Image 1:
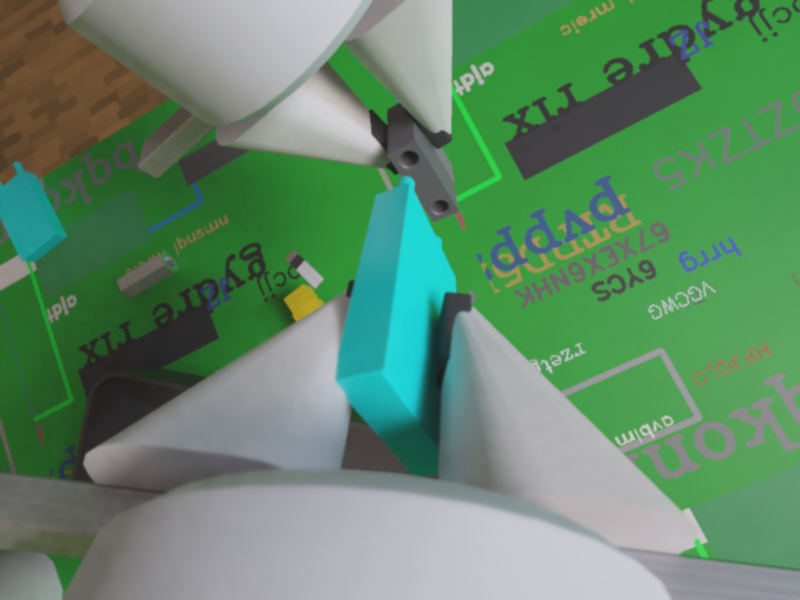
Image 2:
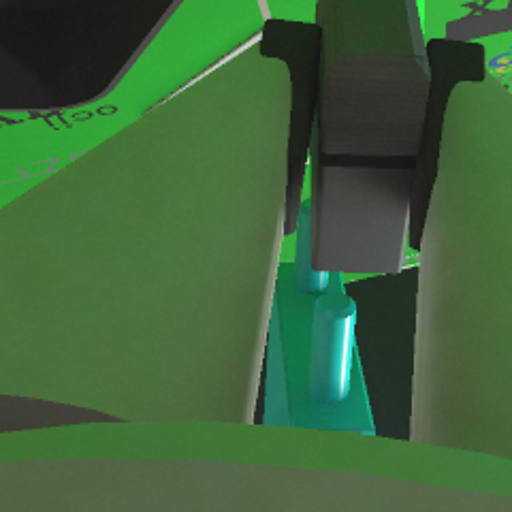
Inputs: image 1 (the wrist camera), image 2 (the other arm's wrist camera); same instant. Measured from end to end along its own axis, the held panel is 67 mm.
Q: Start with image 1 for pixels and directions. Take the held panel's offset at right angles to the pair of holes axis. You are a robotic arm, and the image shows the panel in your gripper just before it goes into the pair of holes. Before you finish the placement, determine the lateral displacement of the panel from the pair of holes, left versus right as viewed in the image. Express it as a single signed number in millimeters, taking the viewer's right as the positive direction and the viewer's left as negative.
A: -1.9 mm
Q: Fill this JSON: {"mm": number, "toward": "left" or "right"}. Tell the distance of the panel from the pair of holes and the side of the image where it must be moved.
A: {"mm": 1.9, "toward": "right"}
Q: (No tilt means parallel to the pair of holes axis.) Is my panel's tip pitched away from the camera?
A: Yes.
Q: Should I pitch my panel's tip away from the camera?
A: No.
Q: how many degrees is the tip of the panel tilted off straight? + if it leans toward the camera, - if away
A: -10°
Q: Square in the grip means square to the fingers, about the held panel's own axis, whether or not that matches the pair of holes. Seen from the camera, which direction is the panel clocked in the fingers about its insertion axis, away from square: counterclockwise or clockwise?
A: counterclockwise
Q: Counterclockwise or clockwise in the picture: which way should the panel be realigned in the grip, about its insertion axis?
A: clockwise
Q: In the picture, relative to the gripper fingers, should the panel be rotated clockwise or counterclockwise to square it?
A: It should be rotated clockwise.
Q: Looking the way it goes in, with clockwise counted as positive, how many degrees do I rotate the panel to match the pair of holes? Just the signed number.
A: -5
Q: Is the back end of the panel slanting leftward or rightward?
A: It slants leftward.
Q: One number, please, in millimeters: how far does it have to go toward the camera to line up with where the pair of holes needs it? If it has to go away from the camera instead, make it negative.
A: +0.7 mm
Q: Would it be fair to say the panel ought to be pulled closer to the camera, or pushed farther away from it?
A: pulled
